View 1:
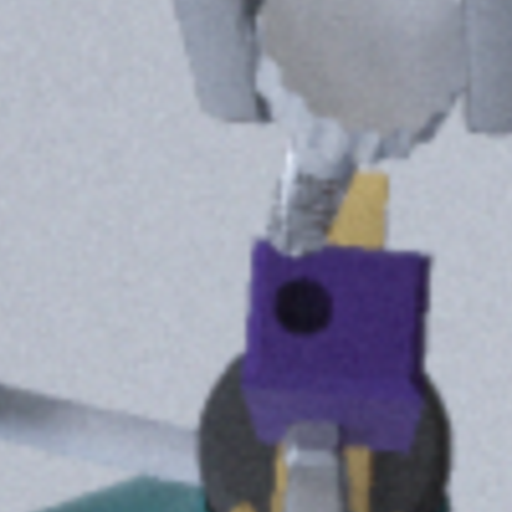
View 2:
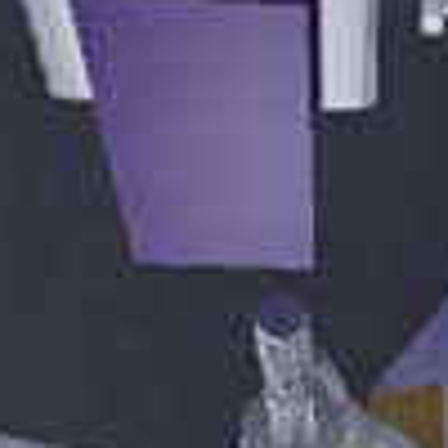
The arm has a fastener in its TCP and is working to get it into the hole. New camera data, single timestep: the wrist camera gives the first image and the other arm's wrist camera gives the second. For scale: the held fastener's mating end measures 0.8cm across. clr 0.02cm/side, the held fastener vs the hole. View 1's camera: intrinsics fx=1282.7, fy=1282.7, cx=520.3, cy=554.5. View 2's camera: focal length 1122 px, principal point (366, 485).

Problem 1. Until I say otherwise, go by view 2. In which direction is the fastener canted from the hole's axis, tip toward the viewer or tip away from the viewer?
Toward

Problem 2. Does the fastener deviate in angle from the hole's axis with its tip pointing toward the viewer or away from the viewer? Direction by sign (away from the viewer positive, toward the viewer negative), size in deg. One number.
-9
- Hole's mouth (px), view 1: (303, 306)
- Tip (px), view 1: (297, 227)
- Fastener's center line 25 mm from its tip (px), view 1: (325, 149)
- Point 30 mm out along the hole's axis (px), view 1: (296, 230)
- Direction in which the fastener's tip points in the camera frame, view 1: [-0.29, 0.09, 0.95]
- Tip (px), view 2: (281, 316)
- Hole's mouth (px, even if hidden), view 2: (237, 226)
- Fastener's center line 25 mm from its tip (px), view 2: (288, 386)
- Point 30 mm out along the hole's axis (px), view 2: (253, 357)
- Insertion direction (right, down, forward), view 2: [0.02, -0.45, -0.89]
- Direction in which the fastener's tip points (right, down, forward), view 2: [0.02, -0.31, -0.95]
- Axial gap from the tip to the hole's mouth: 18.3 mm
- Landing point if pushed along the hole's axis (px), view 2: (274, 231)
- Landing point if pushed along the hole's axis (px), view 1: (301, 273)
